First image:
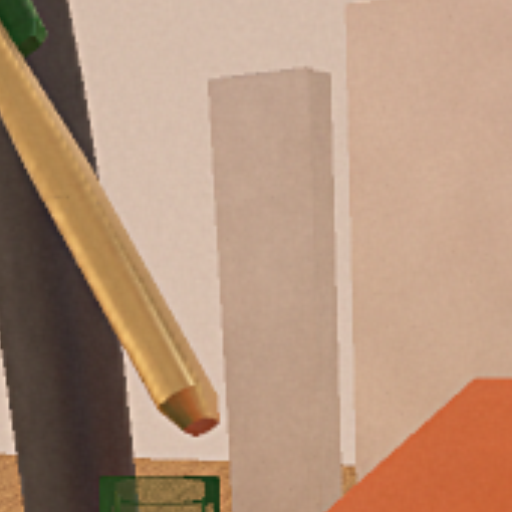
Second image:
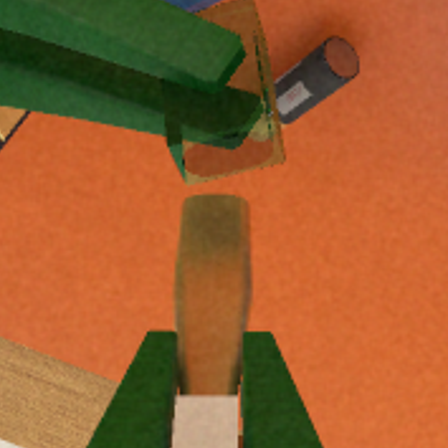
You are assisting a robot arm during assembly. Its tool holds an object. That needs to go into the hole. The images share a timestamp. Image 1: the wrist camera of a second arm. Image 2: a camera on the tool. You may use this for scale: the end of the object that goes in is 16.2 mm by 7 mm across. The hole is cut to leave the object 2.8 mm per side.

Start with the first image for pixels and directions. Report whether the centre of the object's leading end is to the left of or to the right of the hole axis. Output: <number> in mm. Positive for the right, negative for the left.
5.8
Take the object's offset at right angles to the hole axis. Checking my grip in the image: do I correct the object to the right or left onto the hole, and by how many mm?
Left, 5.8 mm
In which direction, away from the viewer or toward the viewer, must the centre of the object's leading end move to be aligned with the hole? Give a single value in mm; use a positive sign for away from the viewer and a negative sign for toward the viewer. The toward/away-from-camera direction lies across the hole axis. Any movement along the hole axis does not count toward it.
5.3
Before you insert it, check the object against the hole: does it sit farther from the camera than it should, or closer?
Closer
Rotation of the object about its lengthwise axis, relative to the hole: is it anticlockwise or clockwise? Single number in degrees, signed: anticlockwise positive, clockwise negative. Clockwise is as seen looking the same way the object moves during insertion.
-17
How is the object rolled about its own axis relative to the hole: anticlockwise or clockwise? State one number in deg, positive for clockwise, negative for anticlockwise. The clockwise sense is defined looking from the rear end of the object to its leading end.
17
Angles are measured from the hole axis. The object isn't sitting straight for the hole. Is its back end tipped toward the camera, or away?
Away
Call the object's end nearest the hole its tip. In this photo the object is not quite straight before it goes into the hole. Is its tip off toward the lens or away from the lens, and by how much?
Toward the lens, 2°
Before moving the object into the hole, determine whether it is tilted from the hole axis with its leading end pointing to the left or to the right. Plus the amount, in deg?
right, 28°
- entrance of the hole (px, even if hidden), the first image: (160, 490)
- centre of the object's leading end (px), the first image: (202, 426)
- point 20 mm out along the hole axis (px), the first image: (161, 356)
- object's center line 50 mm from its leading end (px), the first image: (40, 134)
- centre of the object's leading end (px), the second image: (216, 202)
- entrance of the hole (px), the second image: (228, 154)
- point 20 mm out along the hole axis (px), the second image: (236, 223)
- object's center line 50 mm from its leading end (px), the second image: (211, 313)
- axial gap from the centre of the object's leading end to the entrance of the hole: 8.2 mm
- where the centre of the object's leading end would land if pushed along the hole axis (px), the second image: (212, 175)
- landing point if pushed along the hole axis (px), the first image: (202, 484)
